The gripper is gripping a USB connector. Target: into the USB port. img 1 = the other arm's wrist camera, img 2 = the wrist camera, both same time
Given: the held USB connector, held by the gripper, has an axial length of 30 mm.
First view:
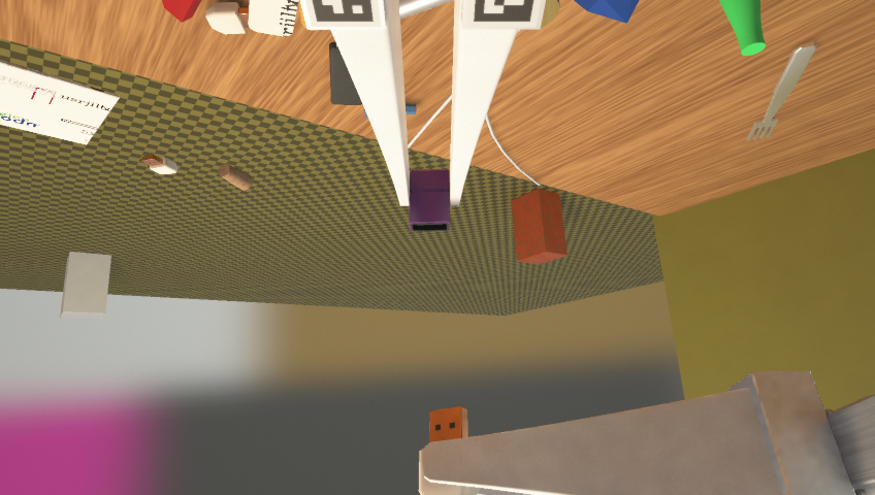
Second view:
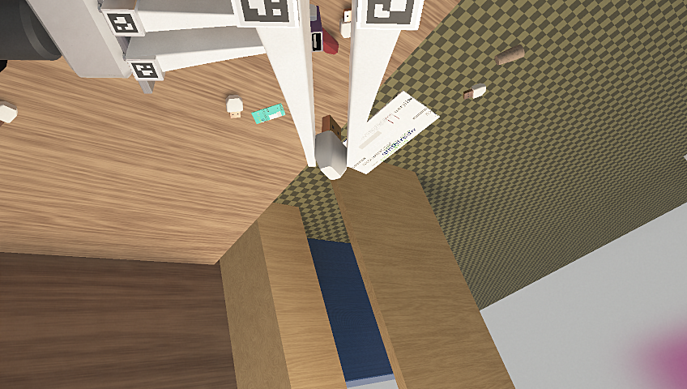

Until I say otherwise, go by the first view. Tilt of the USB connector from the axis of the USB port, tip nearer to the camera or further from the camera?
Further
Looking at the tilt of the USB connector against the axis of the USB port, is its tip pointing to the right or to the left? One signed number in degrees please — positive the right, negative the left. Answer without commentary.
0
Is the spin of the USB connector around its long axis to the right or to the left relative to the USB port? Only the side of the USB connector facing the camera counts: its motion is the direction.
Left
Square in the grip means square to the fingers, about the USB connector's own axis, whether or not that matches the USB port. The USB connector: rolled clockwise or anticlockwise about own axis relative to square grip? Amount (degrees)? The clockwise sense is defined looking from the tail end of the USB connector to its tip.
29° anticlockwise
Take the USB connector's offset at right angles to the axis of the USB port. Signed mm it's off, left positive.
-6 mm
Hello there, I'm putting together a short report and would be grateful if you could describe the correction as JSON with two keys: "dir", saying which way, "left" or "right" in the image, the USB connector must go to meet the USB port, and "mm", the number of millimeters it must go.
{"dir": "left", "mm": 6}
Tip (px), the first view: (448, 410)
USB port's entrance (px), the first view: (429, 227)
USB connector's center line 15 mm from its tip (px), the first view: (448, 458)
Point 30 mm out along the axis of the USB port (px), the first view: (429, 303)
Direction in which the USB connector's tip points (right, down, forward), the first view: [0.00, -0.85, 0.52]
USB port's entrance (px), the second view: (316, 42)
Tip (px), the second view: (331, 122)
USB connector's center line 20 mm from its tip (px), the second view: (331, 155)
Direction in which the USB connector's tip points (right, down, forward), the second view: [0.00, -0.87, 0.50]
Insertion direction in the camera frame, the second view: [-0.13, -0.86, 0.49]
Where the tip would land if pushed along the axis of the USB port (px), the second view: (318, 33)
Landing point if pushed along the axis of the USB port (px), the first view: (446, 228)
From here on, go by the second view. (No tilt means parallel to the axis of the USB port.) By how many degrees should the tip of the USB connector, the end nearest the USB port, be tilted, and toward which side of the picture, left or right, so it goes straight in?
7° to the left
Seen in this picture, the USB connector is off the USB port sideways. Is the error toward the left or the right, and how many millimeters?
Toward the right, 2 mm
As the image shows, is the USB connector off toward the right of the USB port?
Yes
